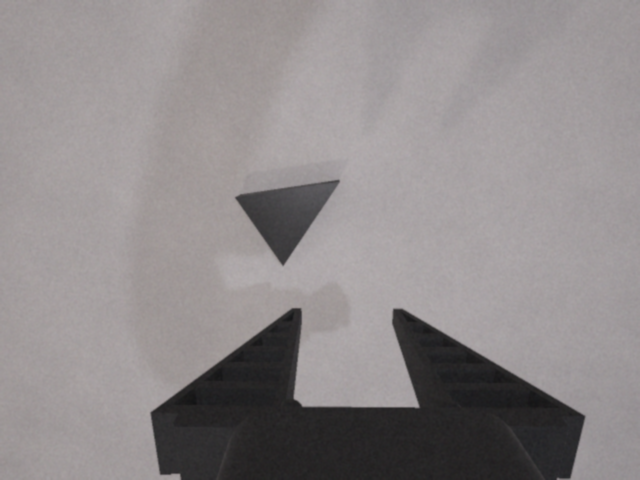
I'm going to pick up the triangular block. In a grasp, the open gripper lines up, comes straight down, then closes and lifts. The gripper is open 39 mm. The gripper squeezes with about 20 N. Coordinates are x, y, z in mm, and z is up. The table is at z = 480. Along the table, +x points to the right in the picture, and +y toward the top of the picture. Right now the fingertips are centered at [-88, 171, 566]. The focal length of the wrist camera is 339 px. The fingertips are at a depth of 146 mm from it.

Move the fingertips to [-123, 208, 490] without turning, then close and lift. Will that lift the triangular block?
No.

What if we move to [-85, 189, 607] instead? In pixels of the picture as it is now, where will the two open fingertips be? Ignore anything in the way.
[304, 327] and [433, 327]

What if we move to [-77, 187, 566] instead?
[328, 282] and [422, 282]

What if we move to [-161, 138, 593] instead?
[109, 426] and [211, 426]

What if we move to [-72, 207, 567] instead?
[340, 236] and [437, 236]

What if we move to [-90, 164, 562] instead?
[297, 325] and [385, 325]

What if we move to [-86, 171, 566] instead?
[305, 315] and [396, 316]

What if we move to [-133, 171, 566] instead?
[199, 315] and [289, 315]

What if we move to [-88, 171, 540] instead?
[305, 290] and [382, 291]
